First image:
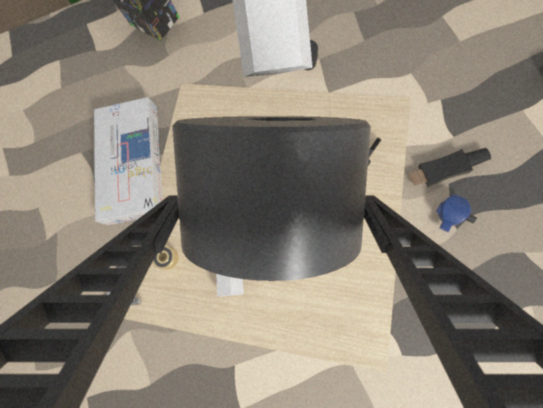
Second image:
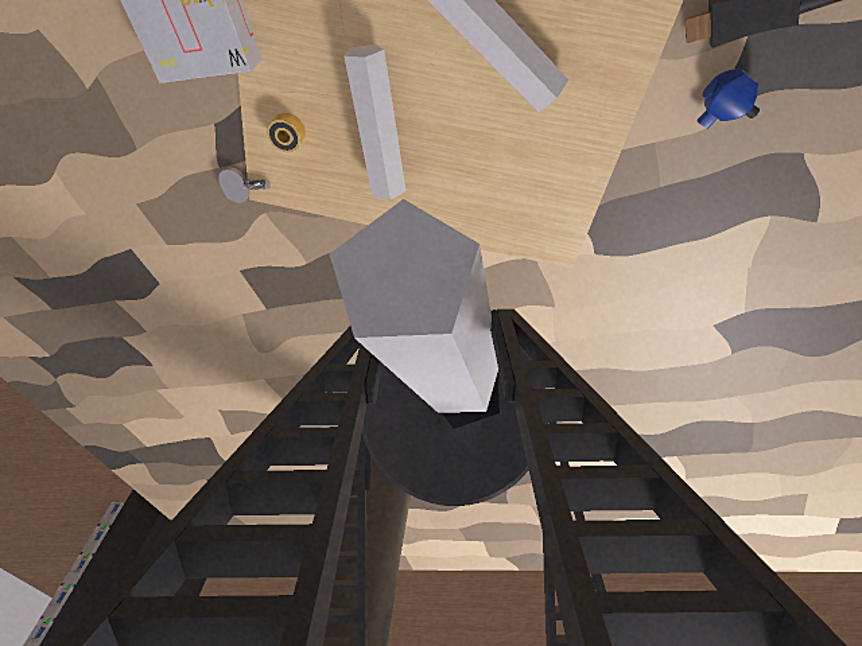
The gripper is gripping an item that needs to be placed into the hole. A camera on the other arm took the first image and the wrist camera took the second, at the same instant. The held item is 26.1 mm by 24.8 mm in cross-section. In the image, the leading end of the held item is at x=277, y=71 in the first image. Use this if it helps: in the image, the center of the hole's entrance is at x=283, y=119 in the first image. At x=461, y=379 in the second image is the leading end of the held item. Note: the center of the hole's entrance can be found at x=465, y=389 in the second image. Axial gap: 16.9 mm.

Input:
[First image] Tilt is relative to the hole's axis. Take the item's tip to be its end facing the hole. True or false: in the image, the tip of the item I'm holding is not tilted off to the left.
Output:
True
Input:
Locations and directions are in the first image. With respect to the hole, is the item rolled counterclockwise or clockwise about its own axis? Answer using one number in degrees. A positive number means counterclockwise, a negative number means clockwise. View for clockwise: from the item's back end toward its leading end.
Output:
-18
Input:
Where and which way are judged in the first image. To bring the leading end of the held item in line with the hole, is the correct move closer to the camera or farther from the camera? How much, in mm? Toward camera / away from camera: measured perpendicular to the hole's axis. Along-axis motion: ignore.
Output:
0.8 mm closer
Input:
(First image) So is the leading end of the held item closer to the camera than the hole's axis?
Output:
No
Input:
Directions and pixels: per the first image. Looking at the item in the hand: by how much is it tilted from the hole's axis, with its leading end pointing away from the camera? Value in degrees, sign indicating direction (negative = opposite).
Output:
0
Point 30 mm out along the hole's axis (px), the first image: x=283, y=31
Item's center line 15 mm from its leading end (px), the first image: x=272, y=26
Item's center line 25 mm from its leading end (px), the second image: x=453, y=364
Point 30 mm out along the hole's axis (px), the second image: x=469, y=374
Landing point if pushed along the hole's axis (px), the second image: x=459, y=387
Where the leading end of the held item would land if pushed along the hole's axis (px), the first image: x=277, y=118
